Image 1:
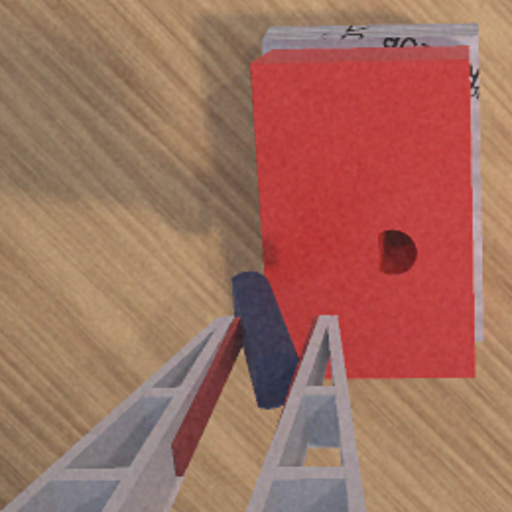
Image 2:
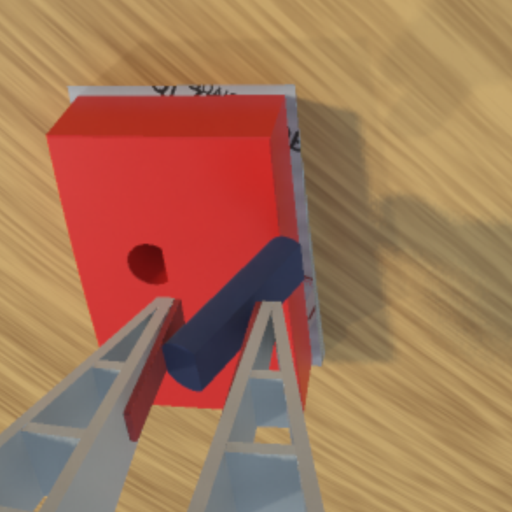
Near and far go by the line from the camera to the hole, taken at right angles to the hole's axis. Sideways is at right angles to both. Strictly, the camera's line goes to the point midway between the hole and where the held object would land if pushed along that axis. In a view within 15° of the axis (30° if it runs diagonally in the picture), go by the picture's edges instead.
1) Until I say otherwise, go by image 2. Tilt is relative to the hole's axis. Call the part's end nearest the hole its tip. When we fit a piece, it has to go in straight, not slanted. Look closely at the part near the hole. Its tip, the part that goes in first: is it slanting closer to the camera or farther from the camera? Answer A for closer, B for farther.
A
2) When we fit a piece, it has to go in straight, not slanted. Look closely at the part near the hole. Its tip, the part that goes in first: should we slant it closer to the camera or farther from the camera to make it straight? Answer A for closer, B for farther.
B
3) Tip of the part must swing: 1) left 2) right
1
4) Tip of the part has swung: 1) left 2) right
2
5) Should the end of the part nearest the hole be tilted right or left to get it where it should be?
left
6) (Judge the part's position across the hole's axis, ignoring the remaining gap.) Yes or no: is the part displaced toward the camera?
Yes
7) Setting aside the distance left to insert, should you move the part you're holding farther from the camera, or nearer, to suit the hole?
Farther
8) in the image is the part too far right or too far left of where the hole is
too far right
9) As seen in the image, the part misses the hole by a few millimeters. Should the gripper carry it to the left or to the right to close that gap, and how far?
To the left, 26.2 mm
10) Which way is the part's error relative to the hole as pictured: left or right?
Right
